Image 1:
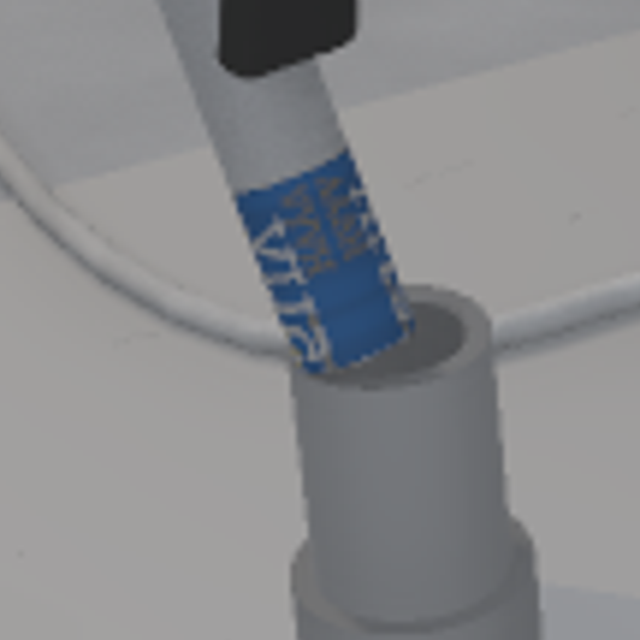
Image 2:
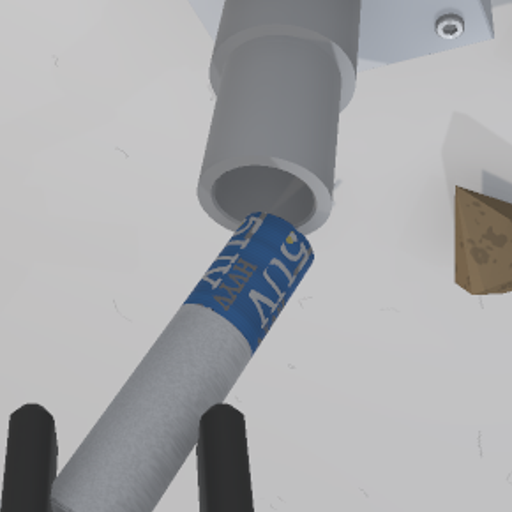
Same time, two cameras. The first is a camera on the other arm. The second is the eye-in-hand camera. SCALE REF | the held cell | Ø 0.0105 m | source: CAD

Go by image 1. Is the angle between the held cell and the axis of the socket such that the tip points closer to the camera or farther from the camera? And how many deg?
Closer, 18°

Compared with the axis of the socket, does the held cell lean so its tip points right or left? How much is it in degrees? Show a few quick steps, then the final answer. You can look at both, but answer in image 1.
Tip at (358, 350)
20 mm back along its center line: (273, 127)
If it were straight, that would be at (335, 136)
The difference has a component of 61.3 px left
At about 12.22 px/mm, that's 61.3 / 12.22 = 5.0 mm
Its back end leans asin(5.0 / 20) = 14° that way, so its tip points right
=> Right, 14°

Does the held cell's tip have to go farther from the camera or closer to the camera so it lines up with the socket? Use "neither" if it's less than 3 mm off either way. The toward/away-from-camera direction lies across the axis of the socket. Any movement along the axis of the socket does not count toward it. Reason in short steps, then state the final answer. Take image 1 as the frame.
Image 1: tip at (358, 350), socket at (388, 335)
Image 2: tip at (279, 238), socket at (263, 200)
Let g be the gap along the axis, d the offset away from image 1's camera, and s the offset to the right in image 1
s ≈ -2.7 mm
In image 1 it looks -0.9 mm out along the axis: 0.87 g + 0.5 d = -0.9
In image 2 it looks 2.9 mm across the axis (right is positive): -0.83 d + 0.56 s = 2.9
Solving: g = 2.0 mm, d = -5.3 mm
=> Farther
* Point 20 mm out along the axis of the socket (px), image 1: (366, 125)
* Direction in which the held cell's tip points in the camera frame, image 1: [0.35, 0.93, 0.09]
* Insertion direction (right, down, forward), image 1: [0.08, 0.92, 0.38]
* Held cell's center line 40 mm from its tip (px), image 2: (101, 498)
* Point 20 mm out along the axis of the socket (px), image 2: (243, 335)
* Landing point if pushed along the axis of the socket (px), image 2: (281, 226)
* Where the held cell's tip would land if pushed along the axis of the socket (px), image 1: (360, 370)

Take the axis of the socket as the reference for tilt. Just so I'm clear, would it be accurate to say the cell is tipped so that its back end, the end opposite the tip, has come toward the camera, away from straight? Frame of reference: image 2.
No

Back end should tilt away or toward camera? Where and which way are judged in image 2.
toward
